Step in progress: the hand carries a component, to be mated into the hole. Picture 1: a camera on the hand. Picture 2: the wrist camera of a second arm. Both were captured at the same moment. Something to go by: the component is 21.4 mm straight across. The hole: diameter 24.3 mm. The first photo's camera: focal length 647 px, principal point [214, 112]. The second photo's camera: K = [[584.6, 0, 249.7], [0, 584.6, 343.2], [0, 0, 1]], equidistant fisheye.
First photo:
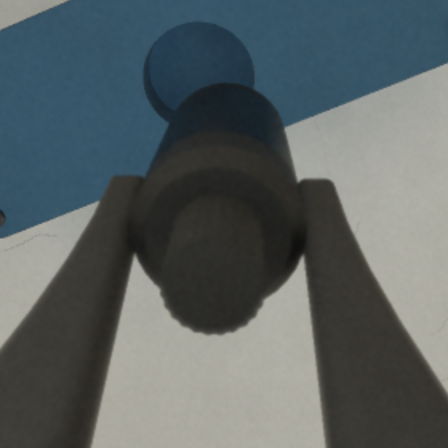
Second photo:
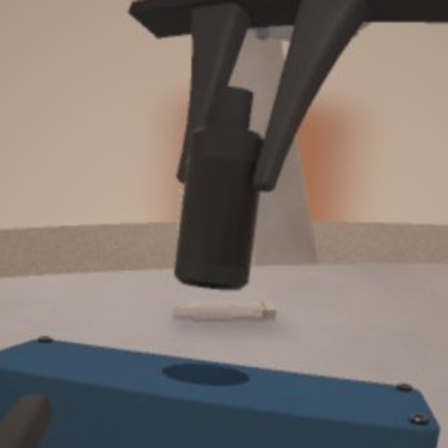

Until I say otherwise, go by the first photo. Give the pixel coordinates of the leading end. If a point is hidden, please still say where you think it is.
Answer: [226, 137]
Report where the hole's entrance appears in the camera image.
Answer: [198, 77]
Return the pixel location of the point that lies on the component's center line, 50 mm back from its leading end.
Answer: [215, 259]
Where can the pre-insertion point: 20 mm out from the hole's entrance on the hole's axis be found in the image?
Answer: [194, 96]
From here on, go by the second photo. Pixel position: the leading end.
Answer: [210, 285]
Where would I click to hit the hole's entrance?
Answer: [206, 374]
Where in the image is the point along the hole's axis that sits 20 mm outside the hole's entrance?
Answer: [212, 302]
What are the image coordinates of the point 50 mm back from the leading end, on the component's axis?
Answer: [232, 112]
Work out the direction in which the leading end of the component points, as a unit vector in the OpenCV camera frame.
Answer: [-0.13, 0.97, 0.19]
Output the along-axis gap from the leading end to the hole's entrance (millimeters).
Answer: 24 mm
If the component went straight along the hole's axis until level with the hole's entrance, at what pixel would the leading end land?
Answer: [203, 366]
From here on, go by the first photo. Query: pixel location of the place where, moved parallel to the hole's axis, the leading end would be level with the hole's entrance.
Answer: [226, 109]
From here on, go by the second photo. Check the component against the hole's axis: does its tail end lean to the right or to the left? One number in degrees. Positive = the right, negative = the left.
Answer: 1.4
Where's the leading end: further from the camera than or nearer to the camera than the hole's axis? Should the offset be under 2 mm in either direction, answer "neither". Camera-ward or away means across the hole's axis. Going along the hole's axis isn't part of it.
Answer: Further
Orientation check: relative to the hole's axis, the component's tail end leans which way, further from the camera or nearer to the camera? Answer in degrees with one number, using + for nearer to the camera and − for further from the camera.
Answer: 1.0
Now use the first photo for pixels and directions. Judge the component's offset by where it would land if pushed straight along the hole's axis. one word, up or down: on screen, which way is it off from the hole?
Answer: down
